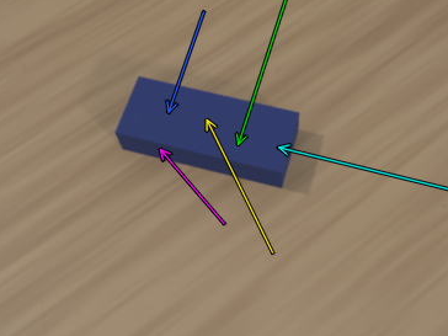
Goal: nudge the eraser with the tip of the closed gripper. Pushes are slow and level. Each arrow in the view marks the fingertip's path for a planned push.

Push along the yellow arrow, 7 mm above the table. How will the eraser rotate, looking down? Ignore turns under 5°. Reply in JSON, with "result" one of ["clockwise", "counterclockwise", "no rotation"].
{"result": "counterclockwise"}
